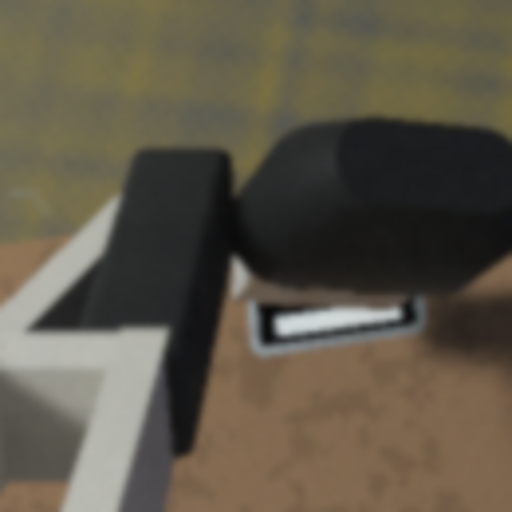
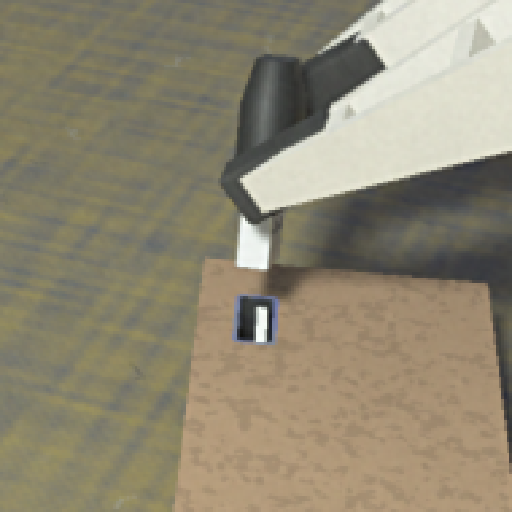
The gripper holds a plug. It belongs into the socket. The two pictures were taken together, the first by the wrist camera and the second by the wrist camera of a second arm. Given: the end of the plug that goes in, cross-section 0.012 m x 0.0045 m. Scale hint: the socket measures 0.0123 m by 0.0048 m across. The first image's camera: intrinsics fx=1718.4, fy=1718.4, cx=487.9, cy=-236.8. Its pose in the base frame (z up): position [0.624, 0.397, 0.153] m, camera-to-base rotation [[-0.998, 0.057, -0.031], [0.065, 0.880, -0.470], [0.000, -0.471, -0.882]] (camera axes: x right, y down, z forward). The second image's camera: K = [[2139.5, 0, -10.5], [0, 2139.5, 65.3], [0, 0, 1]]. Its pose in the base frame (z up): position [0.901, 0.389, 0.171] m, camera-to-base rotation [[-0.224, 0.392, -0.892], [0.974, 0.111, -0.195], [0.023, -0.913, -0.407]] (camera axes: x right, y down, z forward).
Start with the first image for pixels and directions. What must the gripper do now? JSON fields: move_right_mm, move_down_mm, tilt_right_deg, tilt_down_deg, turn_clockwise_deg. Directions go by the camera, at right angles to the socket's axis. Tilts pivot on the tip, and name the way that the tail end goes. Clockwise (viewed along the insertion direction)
{"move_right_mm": 0.8, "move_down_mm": 0.2, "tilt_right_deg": -19, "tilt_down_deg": 2, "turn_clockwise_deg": -8}
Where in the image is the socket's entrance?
[336, 304]
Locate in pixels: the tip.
[314, 275]
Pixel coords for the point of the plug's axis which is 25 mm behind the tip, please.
[412, 182]
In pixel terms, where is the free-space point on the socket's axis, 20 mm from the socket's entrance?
[313, 247]
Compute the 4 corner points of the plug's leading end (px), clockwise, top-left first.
[235, 238], [393, 251], [392, 312], [231, 301]
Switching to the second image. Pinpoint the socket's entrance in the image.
[255, 319]
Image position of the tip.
[258, 262]
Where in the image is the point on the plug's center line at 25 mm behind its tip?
[275, 86]
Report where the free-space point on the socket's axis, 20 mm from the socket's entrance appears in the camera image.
[266, 195]
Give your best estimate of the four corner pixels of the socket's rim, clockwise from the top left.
[240, 296], [273, 299], [271, 343], [236, 340]
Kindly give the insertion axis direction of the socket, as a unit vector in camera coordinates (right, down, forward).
[-0.02, 0.91, 0.41]
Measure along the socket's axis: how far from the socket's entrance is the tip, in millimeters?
10 mm
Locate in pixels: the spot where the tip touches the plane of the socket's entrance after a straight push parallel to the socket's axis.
[253, 322]
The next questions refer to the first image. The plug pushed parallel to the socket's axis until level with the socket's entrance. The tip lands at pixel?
[325, 301]
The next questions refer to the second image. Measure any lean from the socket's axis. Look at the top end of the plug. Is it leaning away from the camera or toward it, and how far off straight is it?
Away from the camera, 19 degrees
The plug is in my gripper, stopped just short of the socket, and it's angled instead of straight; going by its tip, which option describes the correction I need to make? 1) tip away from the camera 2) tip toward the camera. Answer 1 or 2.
1
